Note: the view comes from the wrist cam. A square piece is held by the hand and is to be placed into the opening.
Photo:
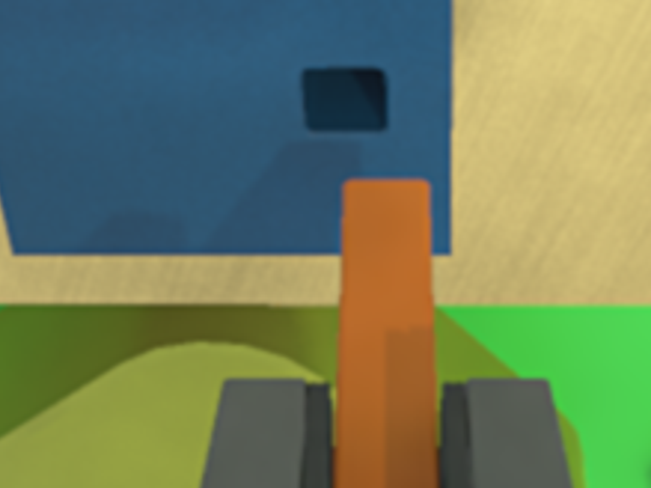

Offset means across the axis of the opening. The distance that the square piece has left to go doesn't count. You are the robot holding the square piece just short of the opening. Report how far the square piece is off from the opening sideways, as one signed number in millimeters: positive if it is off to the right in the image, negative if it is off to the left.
+4.3 mm
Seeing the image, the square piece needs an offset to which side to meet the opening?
The left
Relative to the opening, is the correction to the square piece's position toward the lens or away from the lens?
Away from the lens
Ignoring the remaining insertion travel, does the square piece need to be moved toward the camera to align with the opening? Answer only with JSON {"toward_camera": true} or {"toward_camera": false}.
{"toward_camera": false}
